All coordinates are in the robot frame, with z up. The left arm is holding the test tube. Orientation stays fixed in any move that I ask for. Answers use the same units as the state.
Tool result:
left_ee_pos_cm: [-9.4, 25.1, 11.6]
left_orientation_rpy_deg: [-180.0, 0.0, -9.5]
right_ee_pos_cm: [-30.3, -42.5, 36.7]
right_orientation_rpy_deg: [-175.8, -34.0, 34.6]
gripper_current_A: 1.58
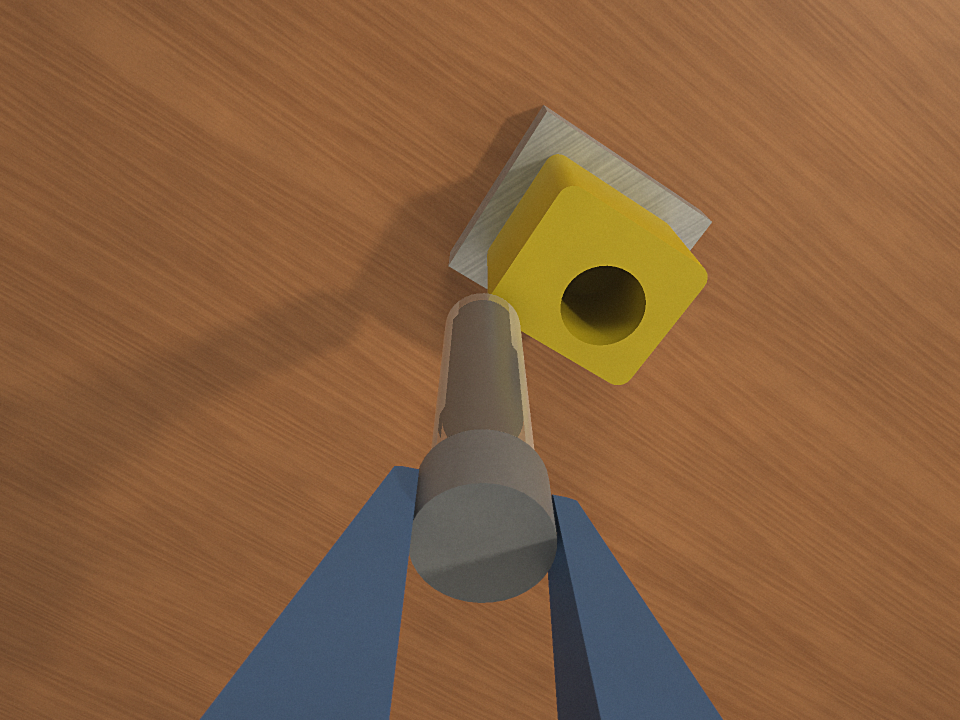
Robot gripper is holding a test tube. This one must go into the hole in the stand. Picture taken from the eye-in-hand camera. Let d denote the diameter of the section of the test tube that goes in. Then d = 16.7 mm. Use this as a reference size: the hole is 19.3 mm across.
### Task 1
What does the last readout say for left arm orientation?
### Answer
[-180.0, 0.0, -9.5]
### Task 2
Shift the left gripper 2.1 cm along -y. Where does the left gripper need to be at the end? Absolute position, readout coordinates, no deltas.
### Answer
[-9.4, 23.0, 11.6]
